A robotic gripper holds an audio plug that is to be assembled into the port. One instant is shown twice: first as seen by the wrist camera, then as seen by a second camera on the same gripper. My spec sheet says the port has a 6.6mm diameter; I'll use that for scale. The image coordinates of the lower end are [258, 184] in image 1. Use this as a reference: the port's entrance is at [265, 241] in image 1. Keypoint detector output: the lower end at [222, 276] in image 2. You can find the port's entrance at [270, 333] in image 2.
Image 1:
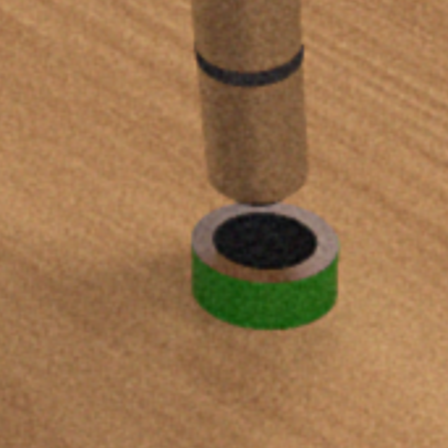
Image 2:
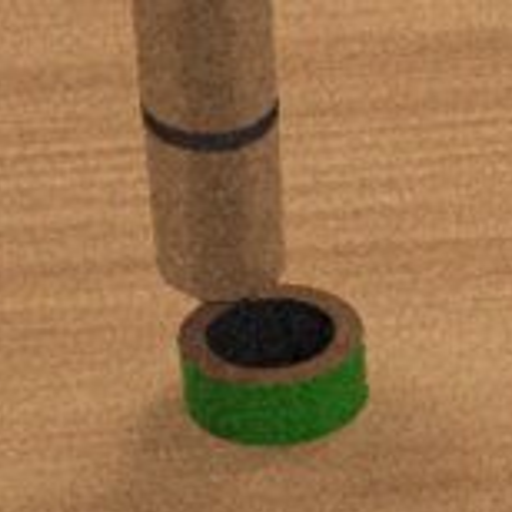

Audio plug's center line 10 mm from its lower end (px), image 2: [208, 91]
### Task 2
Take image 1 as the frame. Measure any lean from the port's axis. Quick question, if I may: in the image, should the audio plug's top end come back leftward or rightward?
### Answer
It should come back 4° rightward.
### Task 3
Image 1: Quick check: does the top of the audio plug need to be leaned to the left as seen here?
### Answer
No.
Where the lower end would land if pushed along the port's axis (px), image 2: [227, 322]
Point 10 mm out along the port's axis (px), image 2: [250, 139]
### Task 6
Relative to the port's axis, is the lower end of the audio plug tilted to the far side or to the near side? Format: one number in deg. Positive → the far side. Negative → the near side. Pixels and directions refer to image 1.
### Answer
6
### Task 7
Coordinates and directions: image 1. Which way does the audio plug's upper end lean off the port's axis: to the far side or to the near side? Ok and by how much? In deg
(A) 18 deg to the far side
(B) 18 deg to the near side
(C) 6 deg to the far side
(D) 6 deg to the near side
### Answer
D
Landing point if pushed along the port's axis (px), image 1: [258, 219]
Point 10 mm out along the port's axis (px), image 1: [266, 90]
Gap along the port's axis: 2 mm
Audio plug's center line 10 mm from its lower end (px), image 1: [248, 39]
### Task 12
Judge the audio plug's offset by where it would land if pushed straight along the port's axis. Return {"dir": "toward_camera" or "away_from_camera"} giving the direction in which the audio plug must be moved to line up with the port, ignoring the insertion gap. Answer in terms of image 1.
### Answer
{"dir": "toward_camera"}
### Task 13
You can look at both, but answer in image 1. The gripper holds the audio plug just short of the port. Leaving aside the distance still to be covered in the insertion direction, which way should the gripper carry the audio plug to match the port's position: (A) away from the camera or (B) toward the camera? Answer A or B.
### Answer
B
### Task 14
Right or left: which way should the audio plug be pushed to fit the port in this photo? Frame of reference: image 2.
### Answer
It should be pushed to the right.
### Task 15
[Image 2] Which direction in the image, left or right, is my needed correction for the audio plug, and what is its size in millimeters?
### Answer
Right, 2 mm
